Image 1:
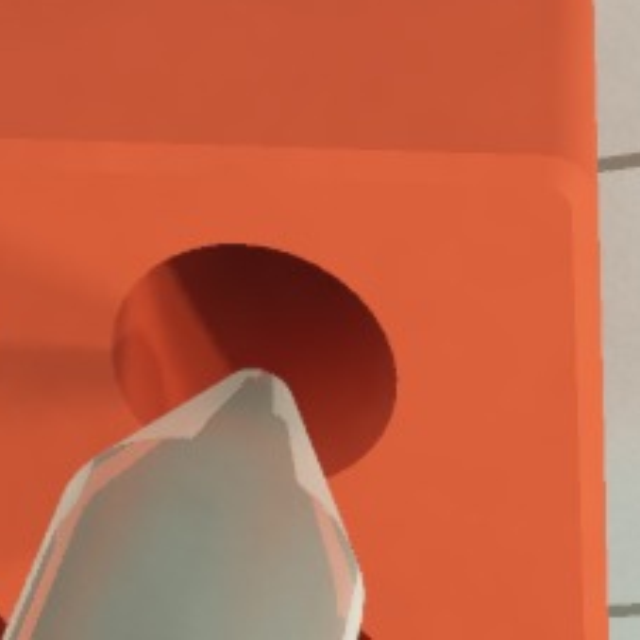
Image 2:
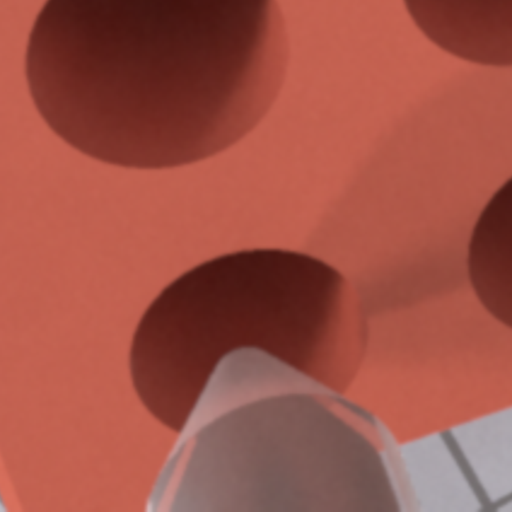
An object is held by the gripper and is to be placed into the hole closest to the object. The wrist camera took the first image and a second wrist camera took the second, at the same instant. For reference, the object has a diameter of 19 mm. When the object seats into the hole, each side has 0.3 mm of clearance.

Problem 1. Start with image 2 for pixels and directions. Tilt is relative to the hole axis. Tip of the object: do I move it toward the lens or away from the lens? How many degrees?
Toward the lens, 2°

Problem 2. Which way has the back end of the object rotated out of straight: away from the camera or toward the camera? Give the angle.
Toward the camera, 2°

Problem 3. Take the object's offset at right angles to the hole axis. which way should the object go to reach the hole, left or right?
right

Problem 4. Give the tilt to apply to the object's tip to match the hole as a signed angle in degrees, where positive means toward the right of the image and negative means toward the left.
+3°

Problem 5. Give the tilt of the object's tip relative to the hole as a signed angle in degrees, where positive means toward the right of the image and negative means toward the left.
-3°

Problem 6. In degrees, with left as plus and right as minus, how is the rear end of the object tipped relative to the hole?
-3°
